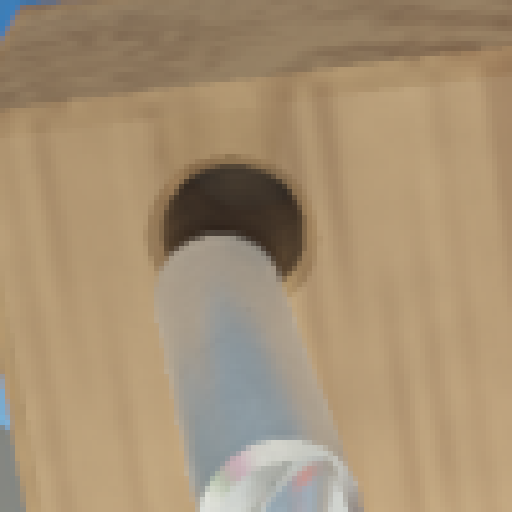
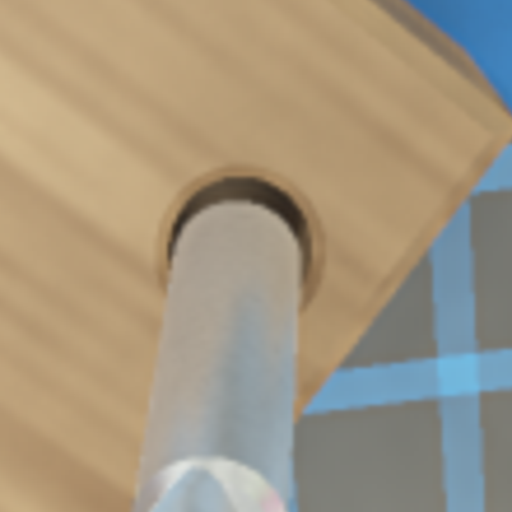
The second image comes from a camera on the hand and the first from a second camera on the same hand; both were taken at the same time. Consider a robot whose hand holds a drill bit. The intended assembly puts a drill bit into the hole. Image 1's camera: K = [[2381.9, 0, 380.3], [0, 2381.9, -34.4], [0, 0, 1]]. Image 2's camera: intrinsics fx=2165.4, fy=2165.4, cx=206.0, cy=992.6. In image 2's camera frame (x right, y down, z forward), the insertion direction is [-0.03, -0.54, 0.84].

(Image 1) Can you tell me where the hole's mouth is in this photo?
(232, 236)
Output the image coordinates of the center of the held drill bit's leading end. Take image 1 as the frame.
(216, 292)
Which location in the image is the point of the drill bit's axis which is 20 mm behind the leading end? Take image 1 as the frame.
(244, 387)
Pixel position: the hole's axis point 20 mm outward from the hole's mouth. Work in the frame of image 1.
(215, 334)
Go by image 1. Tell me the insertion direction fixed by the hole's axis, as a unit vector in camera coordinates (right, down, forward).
[0.00, -0.23, 0.97]
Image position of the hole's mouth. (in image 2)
(240, 254)
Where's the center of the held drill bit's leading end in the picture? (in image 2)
(237, 260)
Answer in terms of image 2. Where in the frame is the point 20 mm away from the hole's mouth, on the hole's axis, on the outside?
(251, 325)
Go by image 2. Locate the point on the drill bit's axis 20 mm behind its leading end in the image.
(225, 377)
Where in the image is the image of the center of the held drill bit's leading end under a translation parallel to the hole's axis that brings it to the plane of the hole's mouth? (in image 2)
(233, 234)
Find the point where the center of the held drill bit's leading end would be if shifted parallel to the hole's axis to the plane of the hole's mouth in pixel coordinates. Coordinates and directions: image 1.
(223, 254)
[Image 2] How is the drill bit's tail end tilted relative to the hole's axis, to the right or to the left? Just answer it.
left
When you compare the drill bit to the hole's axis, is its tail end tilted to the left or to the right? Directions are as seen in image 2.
left
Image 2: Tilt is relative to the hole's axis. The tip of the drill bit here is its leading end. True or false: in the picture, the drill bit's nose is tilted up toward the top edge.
True
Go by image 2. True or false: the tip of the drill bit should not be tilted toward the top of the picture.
True
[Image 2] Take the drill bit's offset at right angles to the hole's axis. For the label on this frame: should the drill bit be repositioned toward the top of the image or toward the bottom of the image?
Bottom
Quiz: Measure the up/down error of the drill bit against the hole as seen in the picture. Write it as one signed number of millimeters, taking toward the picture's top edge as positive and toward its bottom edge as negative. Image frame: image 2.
+1.5 mm
